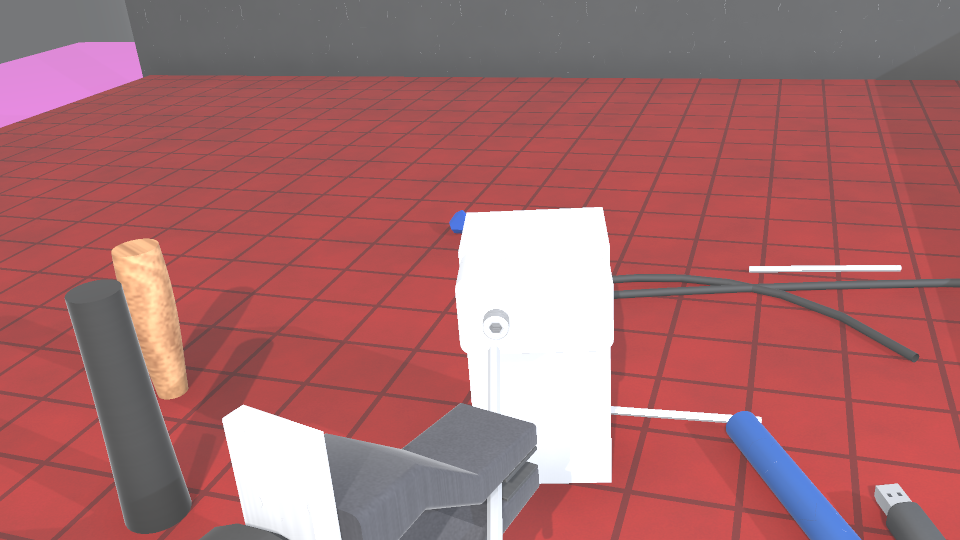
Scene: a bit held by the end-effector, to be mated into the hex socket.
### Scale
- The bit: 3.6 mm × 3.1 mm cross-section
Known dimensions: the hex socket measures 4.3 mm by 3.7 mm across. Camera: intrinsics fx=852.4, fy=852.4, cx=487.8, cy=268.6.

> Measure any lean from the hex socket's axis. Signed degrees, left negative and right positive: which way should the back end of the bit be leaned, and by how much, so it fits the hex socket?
-3°
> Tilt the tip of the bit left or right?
Right
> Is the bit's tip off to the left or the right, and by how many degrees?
The left, 3°
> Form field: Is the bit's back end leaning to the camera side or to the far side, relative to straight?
The back end leans 4° to the far side.
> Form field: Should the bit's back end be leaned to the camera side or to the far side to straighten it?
The back end should be leaned 4° to the camera side.
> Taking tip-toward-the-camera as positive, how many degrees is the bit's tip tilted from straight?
4 degrees
